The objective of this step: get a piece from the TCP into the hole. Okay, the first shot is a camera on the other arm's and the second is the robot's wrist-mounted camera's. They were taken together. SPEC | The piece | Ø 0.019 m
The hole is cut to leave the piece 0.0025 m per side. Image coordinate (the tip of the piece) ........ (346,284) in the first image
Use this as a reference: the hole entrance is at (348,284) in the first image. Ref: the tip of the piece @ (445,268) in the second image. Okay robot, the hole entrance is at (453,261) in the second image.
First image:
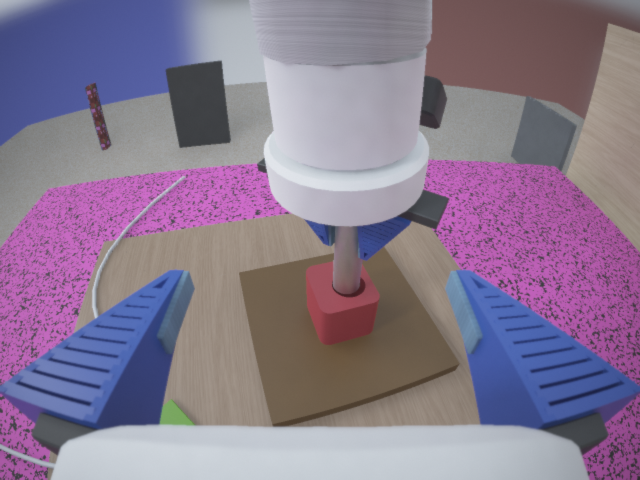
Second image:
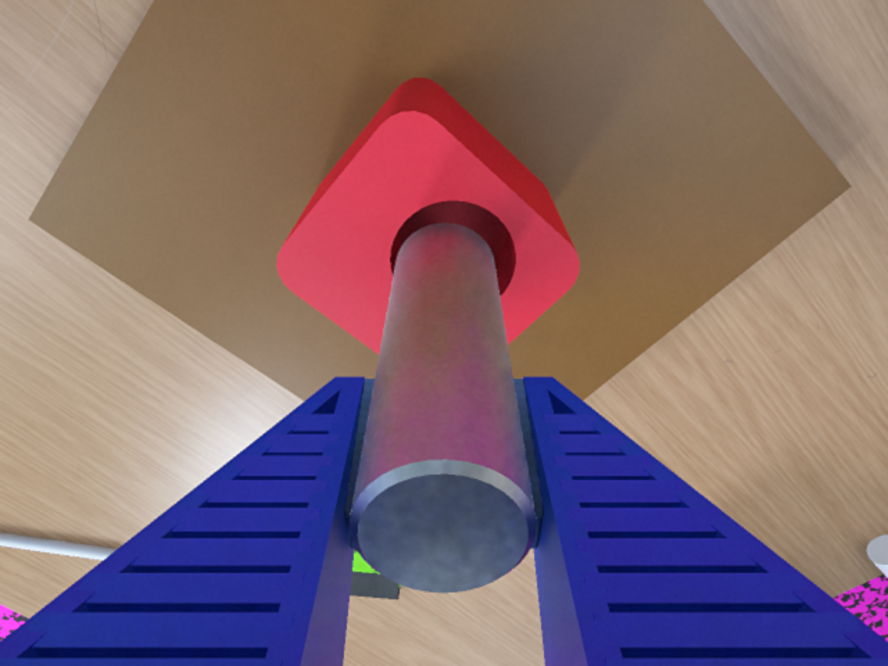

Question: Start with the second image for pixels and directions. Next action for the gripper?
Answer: It's lined up and straight, so push it straight in.
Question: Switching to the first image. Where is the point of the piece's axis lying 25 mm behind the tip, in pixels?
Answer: (348,259)
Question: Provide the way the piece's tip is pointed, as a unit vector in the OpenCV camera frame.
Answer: [0.00, 0.76, 0.65]
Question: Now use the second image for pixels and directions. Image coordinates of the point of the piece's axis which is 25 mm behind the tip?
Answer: (444,334)
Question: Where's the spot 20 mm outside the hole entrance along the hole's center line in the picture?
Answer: (453,311)
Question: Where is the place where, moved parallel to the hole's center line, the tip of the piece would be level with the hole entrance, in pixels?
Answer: (445,267)
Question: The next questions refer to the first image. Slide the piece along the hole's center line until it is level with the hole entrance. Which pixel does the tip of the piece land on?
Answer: (346,285)
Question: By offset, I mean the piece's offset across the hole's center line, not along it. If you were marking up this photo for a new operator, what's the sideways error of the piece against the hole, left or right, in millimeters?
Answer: Left, 1.9 mm
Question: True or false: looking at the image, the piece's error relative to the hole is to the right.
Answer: False
